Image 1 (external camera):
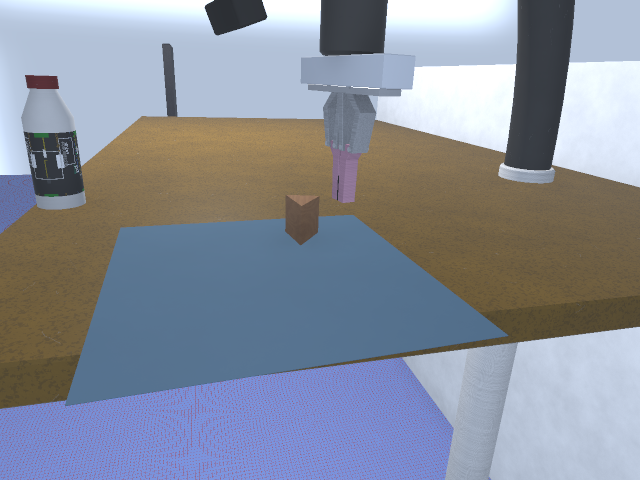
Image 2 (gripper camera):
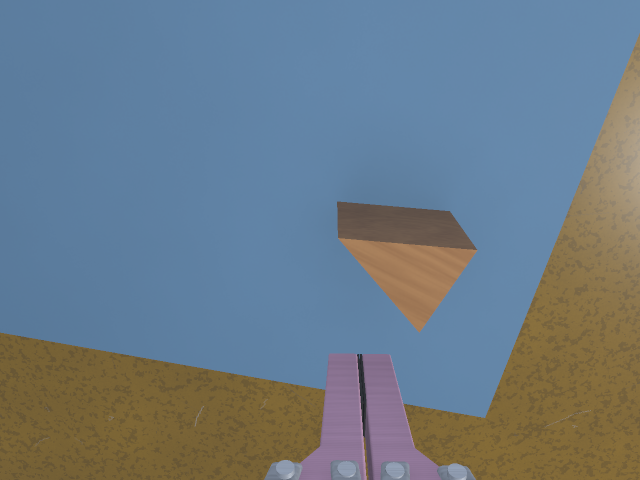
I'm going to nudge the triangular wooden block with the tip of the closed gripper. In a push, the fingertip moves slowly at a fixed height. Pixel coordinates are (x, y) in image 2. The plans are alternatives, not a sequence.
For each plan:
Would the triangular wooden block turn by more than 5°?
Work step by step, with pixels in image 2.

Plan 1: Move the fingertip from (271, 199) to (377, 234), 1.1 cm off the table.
Center of mass: (403, 251)
The line of the push goes through the center of mass.
The fingertip meets that side 56° from head-on, so it slides along it, and the force ends up left of the center of mass.
That turns it clockwise.
Answer: Yes

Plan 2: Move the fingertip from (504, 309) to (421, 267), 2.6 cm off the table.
Center of mass: (403, 251)
The line of the push goes through the center of mass.
That leaves almost no lever to turn it.
Answer: No
